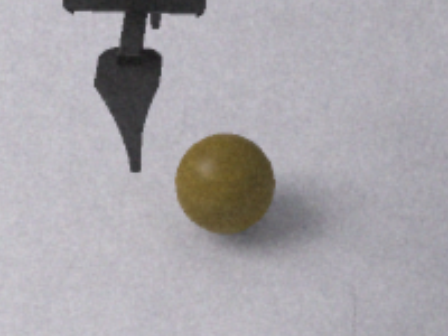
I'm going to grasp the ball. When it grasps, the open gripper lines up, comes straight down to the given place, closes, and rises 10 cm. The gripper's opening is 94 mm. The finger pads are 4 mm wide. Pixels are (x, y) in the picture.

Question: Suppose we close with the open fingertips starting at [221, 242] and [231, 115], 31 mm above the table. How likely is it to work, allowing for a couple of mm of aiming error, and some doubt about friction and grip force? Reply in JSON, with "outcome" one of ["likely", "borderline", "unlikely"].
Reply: {"outcome": "likely"}
